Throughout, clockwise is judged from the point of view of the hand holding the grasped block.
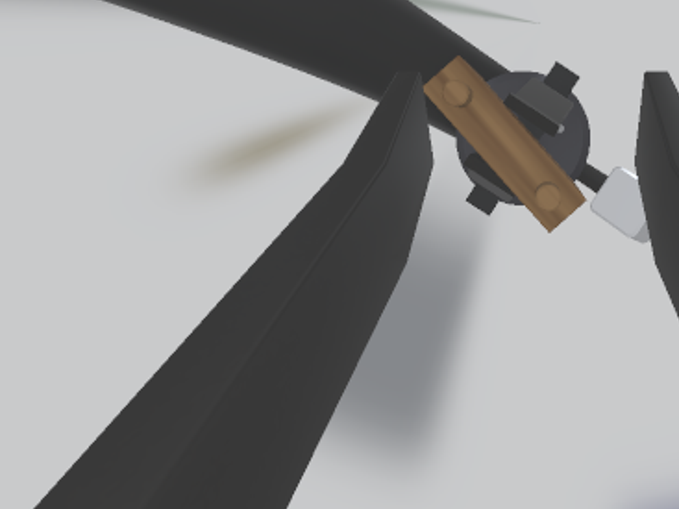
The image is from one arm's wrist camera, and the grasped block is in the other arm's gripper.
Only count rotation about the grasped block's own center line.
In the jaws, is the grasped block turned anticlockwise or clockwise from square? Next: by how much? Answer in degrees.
anticlockwise, 15 degrees
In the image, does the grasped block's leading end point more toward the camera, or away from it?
toward
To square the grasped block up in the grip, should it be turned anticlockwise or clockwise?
clockwise
